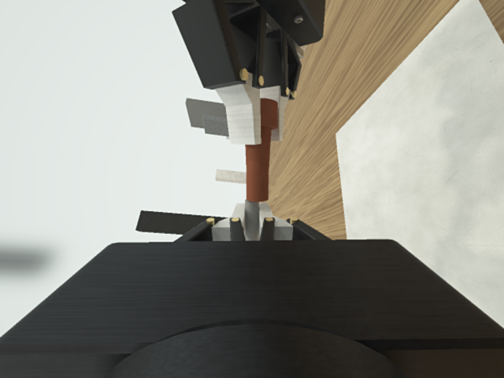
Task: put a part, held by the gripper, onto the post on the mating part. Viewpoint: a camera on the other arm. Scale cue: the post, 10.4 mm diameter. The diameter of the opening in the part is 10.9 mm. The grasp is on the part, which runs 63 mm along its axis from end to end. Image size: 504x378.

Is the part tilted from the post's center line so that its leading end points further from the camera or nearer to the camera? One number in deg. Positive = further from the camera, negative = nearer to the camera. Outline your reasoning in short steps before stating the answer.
If it were straight, the part would be seen about 73° from end-on
It's seen about 78° from end-on
Its back end leans 78 - 73 = 5° further from the camera, so its leading end points nearer to the camera
=> -5
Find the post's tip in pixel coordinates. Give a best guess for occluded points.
(252, 200)
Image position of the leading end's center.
(257, 199)
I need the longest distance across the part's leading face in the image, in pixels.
22
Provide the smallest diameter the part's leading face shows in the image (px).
5
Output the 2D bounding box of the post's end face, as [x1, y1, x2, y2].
[244, 198, 259, 202]
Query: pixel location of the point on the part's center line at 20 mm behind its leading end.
(257, 170)
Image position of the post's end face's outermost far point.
(252, 198)
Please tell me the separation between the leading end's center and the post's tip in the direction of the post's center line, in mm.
1.5
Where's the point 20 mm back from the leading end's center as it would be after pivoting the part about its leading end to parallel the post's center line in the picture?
(257, 171)
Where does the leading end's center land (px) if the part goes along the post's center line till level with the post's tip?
(257, 201)
